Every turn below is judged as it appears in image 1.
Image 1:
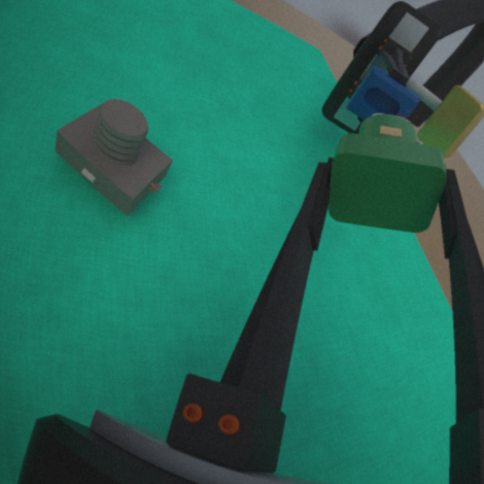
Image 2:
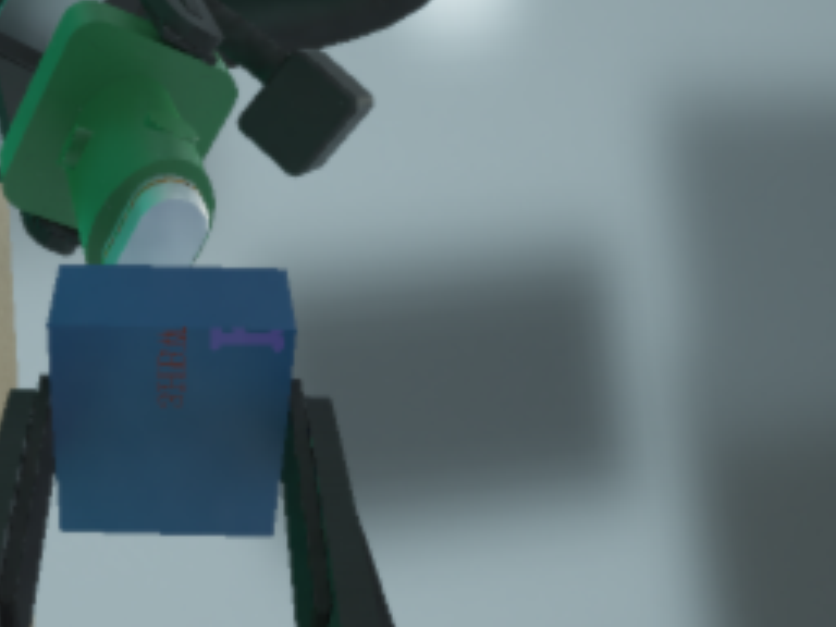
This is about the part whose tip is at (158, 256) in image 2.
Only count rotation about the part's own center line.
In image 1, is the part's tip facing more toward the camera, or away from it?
Away
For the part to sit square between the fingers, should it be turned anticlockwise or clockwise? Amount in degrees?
7° anticlockwise
